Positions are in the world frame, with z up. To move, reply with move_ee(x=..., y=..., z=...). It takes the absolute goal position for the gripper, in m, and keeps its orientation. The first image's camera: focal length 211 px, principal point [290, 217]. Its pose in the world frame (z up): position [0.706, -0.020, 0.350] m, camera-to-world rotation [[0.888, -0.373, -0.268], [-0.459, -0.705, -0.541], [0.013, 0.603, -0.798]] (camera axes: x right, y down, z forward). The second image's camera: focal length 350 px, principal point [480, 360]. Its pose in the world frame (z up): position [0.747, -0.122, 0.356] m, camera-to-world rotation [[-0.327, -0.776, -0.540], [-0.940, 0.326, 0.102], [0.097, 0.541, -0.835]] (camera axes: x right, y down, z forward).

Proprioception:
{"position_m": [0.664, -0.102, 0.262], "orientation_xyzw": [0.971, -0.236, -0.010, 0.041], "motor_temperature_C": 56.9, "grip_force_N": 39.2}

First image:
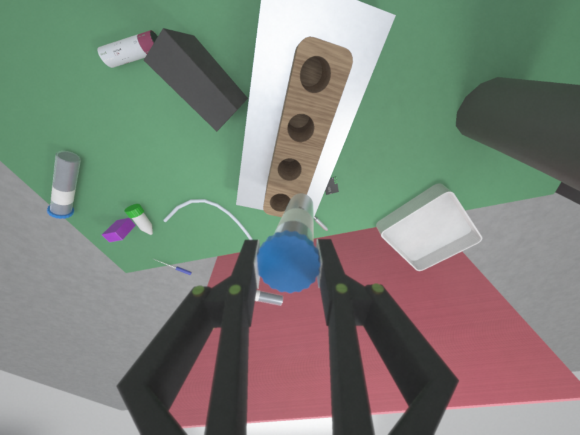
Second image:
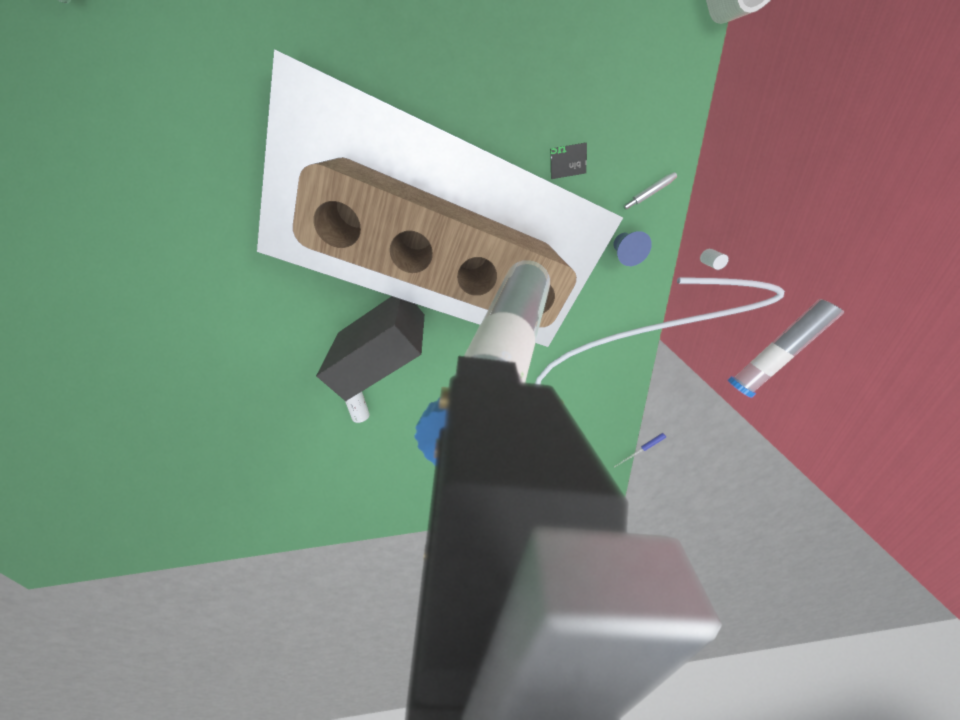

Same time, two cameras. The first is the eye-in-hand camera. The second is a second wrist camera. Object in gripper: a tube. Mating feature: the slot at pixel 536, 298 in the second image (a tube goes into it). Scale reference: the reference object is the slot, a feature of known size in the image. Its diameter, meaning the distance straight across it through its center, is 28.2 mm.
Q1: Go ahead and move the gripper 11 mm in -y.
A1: move_ee(x=0.664, y=-0.113, z=0.262)
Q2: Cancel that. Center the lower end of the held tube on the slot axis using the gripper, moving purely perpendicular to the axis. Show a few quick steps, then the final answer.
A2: Now at [0.664, -0.102, 0.262]
Move by [-0.031, -0.006, 0.000]
x: 0.664 - 0.031 = 0.633
y: -0.102 - 0.006 = -0.108
z: 0.262 + 0.000 = 0.262
=> move_ee(x=0.633, y=-0.108, z=0.262)
